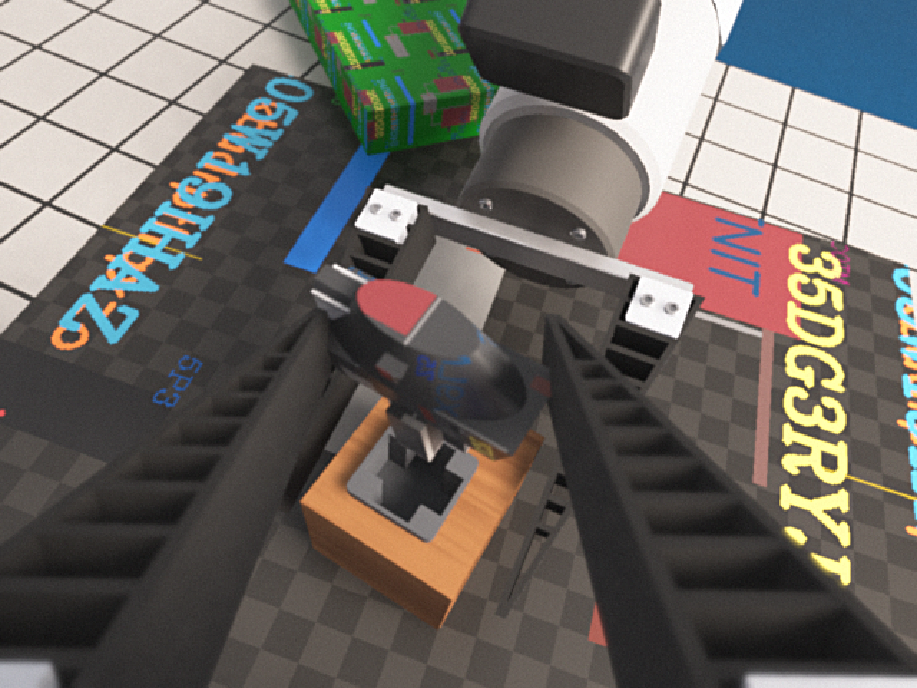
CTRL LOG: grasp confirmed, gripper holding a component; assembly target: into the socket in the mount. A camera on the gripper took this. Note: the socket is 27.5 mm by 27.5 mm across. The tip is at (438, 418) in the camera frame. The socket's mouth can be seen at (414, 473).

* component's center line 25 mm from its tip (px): (429, 377)

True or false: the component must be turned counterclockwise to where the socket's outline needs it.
True

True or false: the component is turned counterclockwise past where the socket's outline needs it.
False

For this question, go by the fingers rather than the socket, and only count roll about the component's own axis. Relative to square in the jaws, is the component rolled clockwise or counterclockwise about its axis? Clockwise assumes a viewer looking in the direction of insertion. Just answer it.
clockwise
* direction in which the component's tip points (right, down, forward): [0.05, 0.48, 0.88]
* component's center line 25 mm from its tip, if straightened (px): (447, 370)
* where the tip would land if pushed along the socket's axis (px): (431, 456)

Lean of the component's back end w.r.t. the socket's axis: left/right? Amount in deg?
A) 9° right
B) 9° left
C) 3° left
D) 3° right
B

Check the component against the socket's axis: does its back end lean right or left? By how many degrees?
left, 9°

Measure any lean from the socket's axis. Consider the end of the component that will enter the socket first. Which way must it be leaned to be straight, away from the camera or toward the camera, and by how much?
Toward the camera, 6°

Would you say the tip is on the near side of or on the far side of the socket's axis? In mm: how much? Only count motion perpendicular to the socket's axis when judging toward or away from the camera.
far side, 6.6 mm

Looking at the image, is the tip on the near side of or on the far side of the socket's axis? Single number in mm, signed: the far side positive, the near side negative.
6.6
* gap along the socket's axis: 25.4 mm
